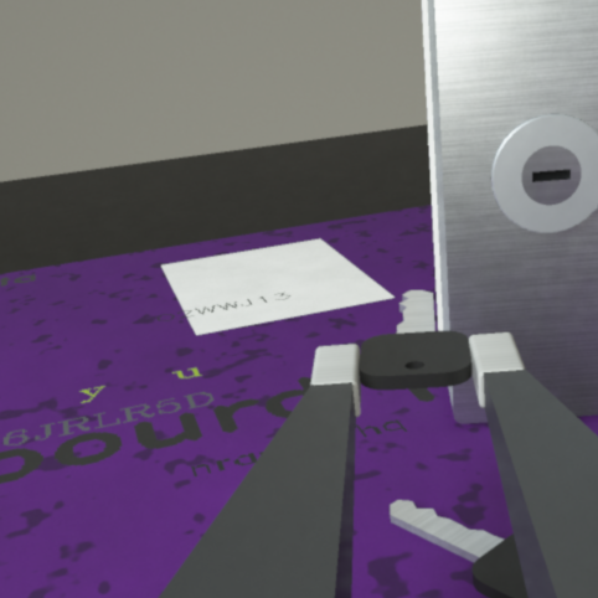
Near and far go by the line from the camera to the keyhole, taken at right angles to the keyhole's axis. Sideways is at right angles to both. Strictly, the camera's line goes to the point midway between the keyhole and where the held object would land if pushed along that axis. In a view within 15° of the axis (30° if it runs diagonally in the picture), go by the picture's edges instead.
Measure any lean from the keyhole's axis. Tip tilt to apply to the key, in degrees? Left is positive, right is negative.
+2°

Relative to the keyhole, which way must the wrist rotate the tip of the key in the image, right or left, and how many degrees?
Left, 2 degrees

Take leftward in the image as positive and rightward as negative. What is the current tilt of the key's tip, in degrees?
-2°

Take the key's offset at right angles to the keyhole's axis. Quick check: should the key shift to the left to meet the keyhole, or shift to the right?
It should shift to the right.

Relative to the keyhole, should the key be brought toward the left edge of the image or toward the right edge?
It should be brought toward the right edge.

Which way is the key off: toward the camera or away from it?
Away from the camera, 10.4 mm.

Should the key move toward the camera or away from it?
toward
